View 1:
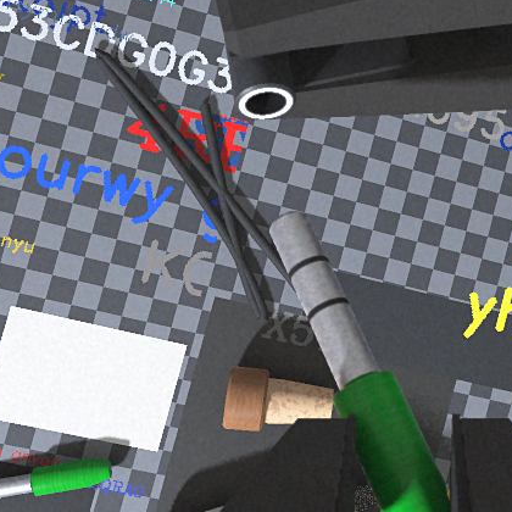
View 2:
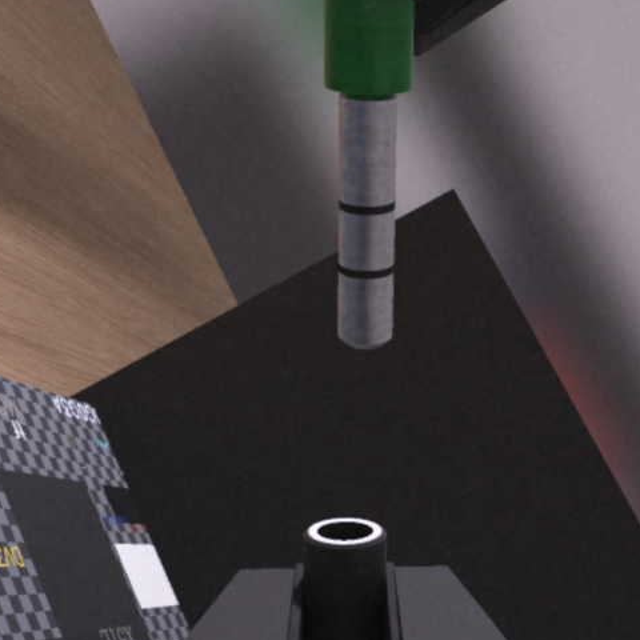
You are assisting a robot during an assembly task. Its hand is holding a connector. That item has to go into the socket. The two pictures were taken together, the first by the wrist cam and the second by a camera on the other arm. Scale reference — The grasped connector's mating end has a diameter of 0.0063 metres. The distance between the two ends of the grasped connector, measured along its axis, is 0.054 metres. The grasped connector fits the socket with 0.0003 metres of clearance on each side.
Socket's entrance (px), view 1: (265, 103)
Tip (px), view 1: (286, 219)
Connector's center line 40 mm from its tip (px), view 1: (392, 450)
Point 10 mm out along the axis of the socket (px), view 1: (274, 153)
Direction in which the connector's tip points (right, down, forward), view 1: [-0.46, -0.80, 0.38]
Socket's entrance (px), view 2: (345, 531)
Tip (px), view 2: (365, 341)
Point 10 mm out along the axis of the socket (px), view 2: (345, 451)
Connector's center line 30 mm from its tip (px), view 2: (368, 86)
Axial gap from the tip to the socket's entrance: 23.5 mm
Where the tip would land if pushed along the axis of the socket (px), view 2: (362, 531)
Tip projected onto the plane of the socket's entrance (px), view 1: (265, 96)
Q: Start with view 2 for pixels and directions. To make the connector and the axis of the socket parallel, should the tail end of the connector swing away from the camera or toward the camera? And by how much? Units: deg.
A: Away, 13°
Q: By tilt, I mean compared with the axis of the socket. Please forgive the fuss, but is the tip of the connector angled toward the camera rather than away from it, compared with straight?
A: No
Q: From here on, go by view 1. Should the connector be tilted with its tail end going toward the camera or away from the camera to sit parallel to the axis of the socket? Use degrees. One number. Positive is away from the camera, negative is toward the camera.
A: 0
